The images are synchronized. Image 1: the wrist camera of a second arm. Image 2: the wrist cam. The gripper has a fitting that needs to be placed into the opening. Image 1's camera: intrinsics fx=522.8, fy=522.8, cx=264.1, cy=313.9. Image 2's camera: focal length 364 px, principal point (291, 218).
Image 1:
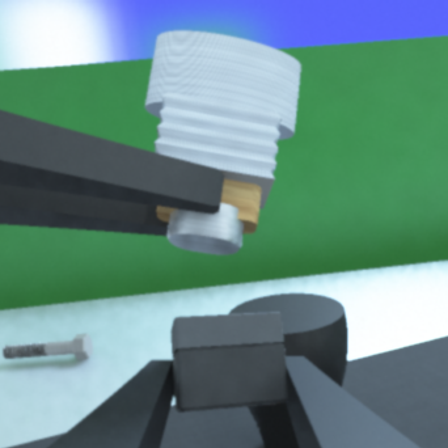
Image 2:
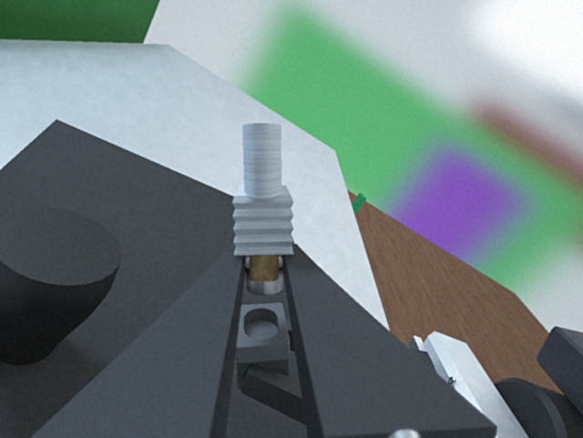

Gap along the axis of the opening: 23.4 mm
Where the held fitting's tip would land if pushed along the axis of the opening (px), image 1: (209, 321)
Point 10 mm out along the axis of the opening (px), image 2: (260, 305)
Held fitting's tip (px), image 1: (204, 244)
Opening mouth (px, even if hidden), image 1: (223, 321)
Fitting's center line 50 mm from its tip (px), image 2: (262, 168)
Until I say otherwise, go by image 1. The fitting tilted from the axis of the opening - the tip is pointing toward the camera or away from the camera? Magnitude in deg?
Toward, 1°
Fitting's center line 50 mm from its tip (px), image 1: (224, 97)
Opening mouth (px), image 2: (261, 322)
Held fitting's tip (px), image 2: (264, 285)
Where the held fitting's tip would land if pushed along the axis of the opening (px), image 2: (264, 328)
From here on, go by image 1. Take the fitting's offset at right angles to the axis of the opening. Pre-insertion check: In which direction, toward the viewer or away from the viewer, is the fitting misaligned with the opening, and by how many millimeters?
Toward the viewer, 1.9 mm
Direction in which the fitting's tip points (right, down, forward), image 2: [0.00, 0.98, 0.20]
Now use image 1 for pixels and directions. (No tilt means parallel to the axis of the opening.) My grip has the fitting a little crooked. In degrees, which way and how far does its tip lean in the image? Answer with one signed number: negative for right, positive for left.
11°
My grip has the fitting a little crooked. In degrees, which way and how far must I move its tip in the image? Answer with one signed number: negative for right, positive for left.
-11°
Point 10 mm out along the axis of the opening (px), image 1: (220, 288)
